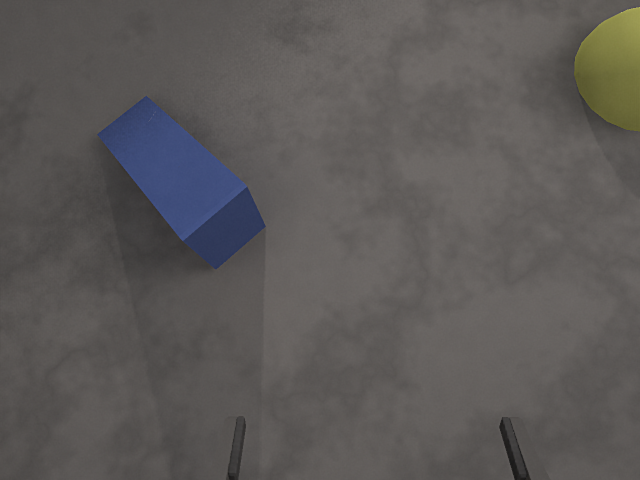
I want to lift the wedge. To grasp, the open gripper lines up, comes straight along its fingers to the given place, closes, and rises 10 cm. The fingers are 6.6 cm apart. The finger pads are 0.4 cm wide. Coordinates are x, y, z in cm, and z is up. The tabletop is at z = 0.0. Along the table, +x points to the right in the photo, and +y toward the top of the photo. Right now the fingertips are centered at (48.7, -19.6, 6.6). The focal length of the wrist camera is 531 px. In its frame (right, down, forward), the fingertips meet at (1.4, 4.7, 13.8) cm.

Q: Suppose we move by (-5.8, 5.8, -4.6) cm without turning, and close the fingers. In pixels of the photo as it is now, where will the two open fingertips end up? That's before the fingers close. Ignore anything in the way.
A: (116, 245) and (292, 244)

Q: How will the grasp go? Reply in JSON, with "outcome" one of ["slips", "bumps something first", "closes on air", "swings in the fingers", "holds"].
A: {"outcome": "slips"}

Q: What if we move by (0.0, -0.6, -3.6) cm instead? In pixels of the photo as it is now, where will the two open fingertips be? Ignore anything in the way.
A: (262, 429) and (467, 430)
